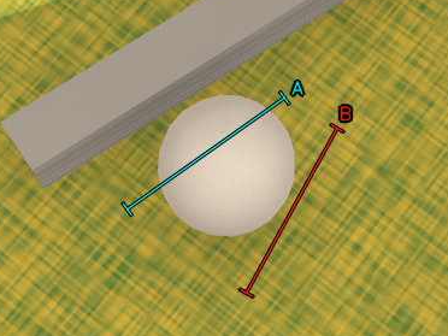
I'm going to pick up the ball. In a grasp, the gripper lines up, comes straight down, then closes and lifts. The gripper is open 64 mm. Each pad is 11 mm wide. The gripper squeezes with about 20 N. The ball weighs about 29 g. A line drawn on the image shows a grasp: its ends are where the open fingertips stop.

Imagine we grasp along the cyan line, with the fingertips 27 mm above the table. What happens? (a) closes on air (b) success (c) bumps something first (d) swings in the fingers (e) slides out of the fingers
b
